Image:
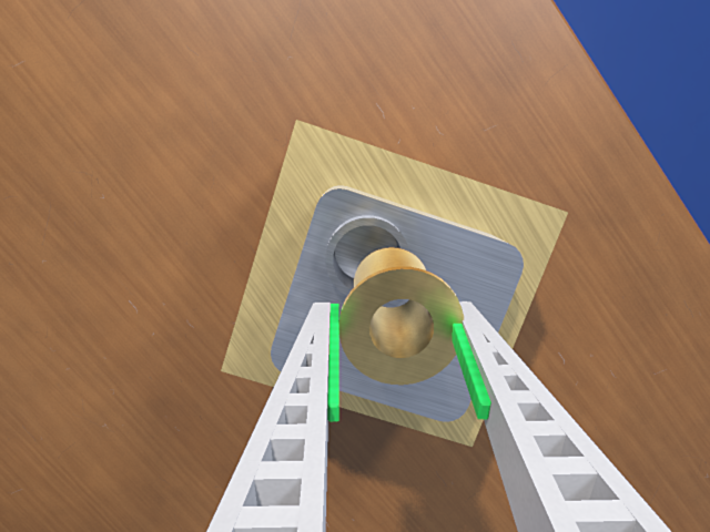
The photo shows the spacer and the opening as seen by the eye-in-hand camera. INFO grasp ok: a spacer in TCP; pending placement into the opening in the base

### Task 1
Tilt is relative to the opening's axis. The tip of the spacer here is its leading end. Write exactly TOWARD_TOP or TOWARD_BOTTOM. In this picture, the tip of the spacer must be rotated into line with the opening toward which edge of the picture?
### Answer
TOWARD_BOTTOM

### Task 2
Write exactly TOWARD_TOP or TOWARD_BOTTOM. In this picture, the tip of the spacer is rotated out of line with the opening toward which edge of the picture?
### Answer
TOWARD_TOP

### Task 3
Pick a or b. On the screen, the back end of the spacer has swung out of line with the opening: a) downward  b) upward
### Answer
a

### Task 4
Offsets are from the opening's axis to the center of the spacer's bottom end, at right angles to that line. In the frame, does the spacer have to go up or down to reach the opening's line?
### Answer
It has to go up in the frame.

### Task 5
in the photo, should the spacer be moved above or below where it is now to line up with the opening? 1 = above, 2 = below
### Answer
1

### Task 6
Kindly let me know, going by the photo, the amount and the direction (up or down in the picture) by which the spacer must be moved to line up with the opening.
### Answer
Up, 2.1 mm

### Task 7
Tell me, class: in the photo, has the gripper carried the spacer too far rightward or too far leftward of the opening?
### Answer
It has carried it too far rightward.
